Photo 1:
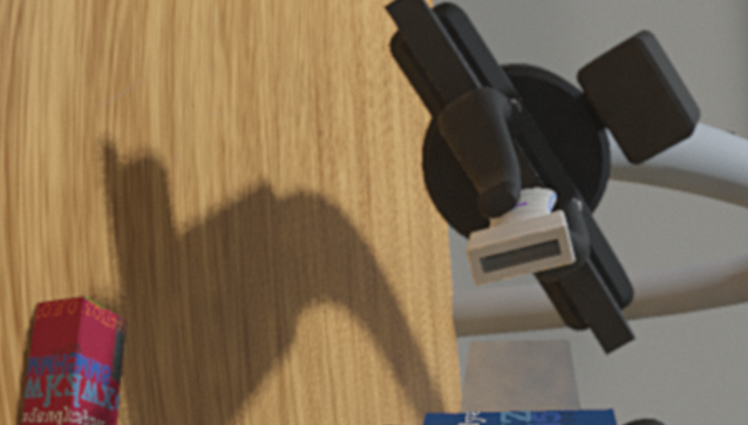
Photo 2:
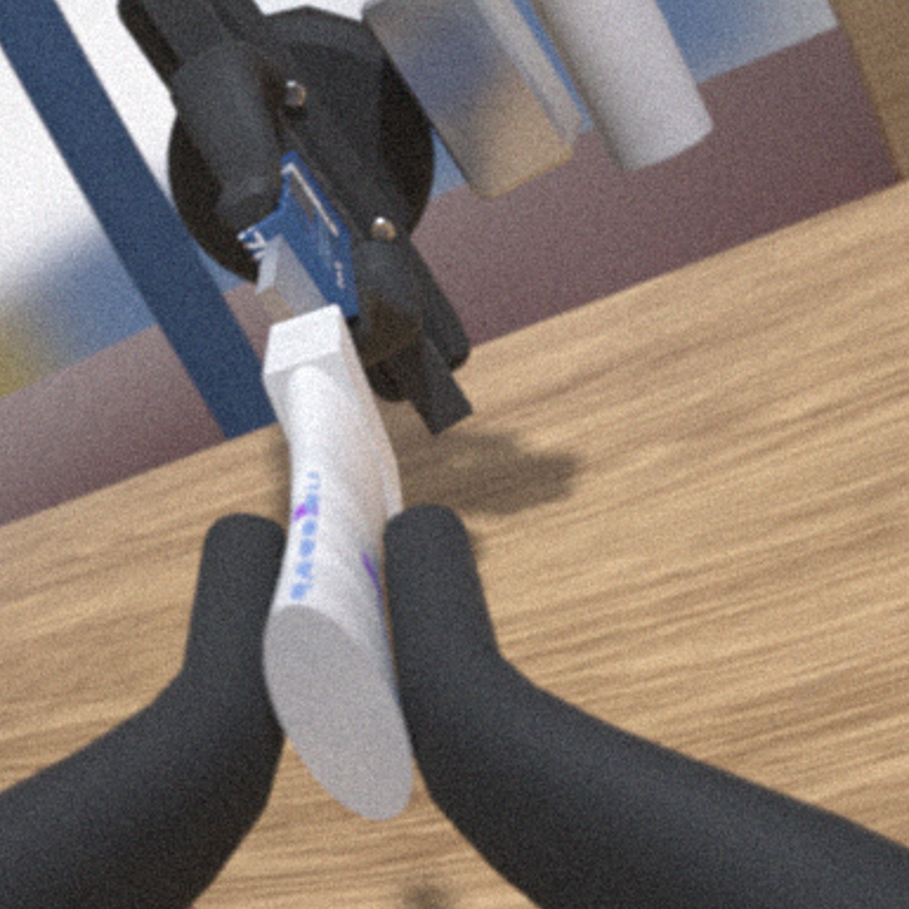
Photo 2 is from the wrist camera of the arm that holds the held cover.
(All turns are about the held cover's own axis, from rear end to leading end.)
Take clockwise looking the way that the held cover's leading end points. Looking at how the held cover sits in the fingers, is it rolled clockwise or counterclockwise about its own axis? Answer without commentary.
counterclockwise
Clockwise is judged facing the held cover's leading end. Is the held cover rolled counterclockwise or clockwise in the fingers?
clockwise
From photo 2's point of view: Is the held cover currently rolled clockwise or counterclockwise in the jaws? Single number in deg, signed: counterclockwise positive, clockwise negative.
17
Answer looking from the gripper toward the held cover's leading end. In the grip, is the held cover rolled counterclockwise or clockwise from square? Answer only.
counterclockwise
